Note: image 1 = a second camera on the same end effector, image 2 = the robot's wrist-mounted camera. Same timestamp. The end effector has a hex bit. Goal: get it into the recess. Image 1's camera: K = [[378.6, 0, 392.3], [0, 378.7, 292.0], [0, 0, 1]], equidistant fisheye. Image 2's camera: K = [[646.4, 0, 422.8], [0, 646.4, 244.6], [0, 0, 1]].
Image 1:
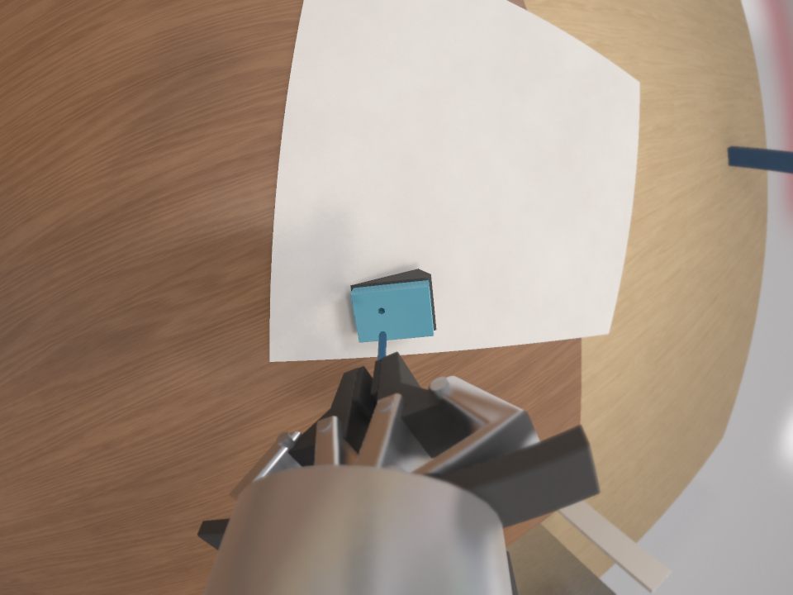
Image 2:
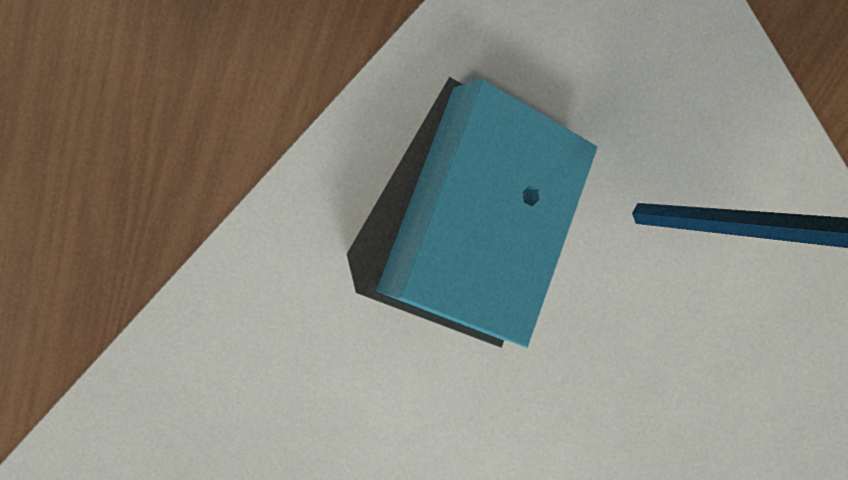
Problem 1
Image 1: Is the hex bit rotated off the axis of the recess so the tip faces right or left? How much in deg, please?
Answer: left, 4°
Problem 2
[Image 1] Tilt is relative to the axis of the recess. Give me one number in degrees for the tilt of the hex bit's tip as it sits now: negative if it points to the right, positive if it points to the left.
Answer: +4°
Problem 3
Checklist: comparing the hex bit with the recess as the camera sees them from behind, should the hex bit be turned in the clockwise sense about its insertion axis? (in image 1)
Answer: Yes
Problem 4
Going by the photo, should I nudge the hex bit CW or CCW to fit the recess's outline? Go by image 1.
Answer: Nudge it 21° CW.
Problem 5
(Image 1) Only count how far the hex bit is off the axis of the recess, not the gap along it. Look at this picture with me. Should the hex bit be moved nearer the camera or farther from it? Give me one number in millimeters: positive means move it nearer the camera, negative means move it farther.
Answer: -1.0 mm
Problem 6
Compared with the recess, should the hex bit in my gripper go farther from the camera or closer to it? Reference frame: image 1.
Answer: It should go farther from the camera.
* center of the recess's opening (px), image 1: (381, 310)
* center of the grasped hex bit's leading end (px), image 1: (382, 334)
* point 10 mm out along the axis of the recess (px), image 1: (379, 319)
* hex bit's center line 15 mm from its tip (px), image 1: (382, 351)
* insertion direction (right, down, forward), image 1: [0.06, -0.33, 0.94]
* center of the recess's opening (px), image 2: (531, 195)
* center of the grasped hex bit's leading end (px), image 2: (640, 213)
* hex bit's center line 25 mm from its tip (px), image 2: (820, 230)
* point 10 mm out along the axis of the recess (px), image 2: (567, 194)
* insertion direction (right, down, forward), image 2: [-0.42, -0.05, 0.90]
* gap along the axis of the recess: 26.9 mm
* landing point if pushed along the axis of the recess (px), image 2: (525, 212)
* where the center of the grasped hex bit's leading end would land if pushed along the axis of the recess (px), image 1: (387, 310)
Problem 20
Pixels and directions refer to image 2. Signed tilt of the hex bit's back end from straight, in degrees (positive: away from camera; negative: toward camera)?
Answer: -2°
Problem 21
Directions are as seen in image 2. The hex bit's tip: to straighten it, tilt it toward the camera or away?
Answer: Toward, by 2°.
